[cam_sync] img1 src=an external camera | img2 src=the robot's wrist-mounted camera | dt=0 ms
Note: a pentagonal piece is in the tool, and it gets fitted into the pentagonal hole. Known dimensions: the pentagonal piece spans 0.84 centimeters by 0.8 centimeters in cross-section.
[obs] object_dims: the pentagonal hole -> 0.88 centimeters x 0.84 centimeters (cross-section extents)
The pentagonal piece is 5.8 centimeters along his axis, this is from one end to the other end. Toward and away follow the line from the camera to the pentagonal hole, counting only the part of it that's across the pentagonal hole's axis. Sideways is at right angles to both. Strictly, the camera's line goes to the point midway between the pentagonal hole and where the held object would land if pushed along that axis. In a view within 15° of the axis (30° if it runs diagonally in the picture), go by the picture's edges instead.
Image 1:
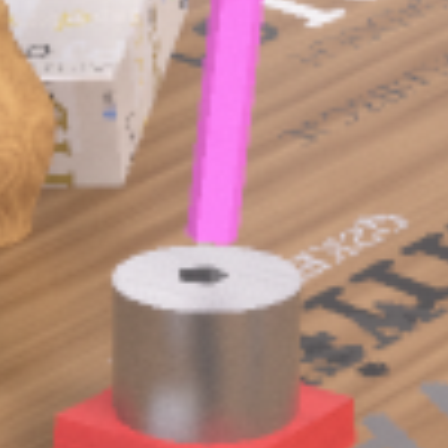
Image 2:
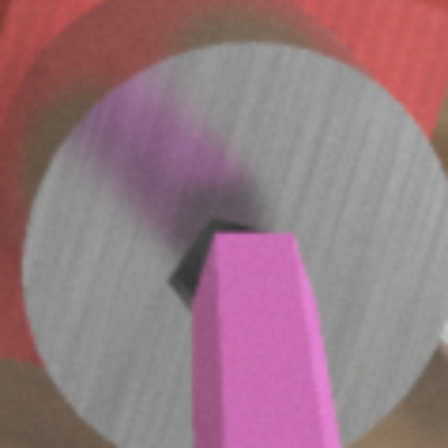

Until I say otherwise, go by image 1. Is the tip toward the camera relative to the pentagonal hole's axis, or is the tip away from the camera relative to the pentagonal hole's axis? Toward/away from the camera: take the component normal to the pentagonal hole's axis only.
Toward

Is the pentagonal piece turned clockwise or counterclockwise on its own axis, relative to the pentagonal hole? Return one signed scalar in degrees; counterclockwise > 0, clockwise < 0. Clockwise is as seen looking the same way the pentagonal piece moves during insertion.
17

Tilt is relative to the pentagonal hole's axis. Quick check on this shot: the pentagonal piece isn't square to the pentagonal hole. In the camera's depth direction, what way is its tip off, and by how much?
Toward the camera, 8°

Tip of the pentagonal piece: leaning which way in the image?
Left

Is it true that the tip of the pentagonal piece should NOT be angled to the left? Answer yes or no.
yes
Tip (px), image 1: (211, 238)
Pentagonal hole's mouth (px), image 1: (202, 275)
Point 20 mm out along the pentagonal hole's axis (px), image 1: (203, 159)
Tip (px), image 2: (253, 285)
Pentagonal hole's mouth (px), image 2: (231, 277)
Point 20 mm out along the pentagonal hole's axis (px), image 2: (286, 375)
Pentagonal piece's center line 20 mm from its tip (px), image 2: (262, 373)
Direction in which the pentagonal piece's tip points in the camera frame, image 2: [0.00, 0.00, 1.00]
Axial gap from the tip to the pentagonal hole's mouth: 6.8 mm
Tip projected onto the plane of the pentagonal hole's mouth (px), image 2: (236, 254)
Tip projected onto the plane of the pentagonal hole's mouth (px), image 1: (211, 277)
